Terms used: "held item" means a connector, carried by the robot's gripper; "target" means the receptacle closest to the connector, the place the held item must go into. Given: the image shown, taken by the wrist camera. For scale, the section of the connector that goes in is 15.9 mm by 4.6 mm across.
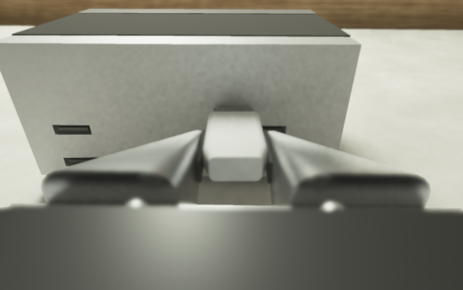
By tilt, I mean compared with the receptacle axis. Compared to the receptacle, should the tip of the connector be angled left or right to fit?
Right.
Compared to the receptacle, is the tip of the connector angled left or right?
Left.
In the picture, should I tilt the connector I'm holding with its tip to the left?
No
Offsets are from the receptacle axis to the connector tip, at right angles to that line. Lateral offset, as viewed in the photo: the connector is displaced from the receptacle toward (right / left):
Left
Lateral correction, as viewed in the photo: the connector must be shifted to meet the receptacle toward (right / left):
Right
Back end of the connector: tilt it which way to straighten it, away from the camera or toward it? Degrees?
Away from the camera, 4°
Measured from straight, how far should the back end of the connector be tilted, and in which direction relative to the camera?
4°, away from the camera
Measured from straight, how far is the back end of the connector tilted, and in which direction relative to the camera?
4°, toward the camera
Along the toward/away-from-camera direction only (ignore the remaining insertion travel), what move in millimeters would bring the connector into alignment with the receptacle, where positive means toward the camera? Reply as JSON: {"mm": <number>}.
{"mm": -10.8}
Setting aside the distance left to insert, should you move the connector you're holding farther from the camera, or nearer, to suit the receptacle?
Farther
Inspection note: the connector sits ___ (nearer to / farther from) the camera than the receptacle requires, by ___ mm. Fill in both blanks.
Nearer to, 10.8 mm
